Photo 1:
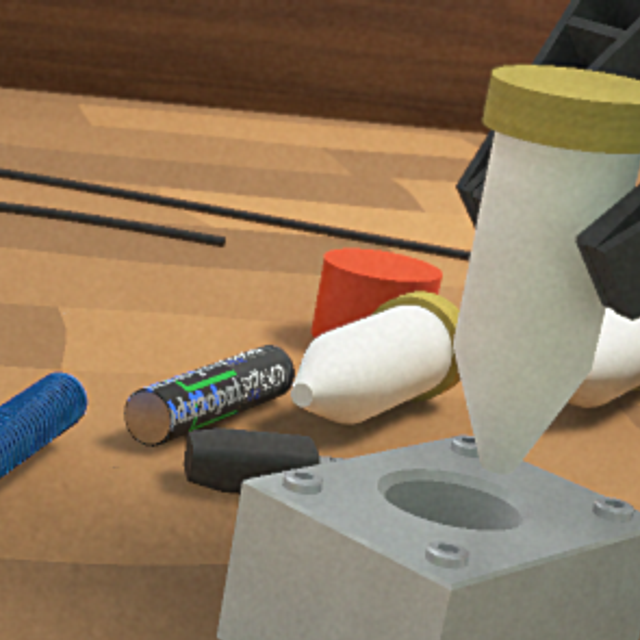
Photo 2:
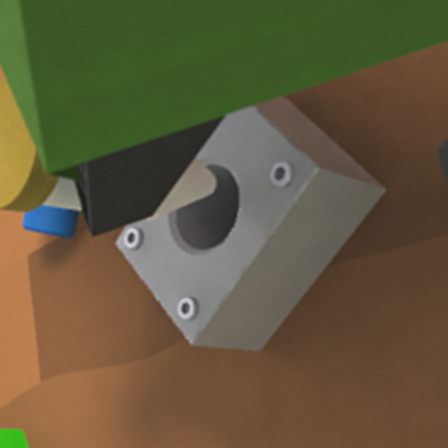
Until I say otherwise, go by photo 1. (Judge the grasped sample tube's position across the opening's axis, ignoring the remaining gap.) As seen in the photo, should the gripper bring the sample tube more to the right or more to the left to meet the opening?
It should bring it more to the left.
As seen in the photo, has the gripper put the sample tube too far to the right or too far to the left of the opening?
It has put it too far to the right.
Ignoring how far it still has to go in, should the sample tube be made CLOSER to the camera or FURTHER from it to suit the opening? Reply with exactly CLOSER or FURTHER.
CLOSER
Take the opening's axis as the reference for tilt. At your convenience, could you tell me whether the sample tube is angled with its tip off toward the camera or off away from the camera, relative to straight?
Away
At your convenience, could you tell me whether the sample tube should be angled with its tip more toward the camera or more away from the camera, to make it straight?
Toward
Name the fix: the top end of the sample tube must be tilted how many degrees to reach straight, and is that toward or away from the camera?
2.7 degrees away from the camera
